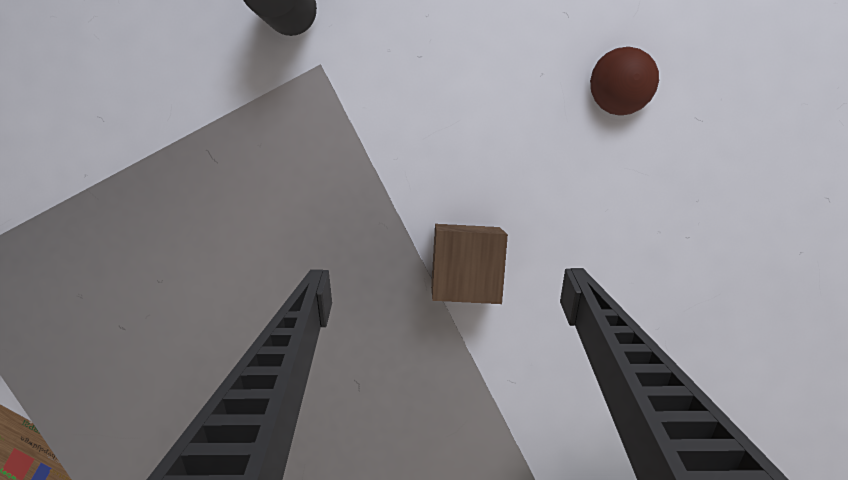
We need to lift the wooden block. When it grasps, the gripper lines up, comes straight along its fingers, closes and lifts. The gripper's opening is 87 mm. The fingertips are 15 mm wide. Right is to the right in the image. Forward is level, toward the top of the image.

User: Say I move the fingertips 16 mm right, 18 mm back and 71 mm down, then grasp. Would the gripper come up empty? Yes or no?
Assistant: Yes

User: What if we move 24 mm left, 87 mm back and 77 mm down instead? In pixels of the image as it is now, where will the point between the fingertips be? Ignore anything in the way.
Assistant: (394, 403)

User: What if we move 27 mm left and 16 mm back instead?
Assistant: (375, 327)

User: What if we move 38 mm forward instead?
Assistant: (447, 184)

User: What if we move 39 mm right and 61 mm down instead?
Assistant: (519, 254)
